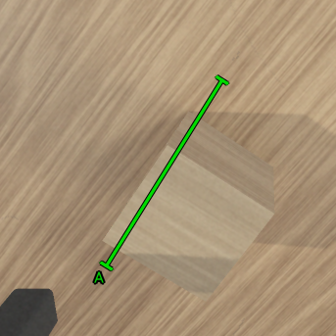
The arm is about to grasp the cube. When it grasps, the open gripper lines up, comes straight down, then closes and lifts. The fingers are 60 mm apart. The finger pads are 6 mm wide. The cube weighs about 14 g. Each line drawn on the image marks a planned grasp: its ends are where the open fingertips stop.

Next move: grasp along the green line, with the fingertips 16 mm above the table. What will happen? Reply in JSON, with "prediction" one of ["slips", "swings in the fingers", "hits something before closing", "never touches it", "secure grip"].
{"prediction": "secure grip"}
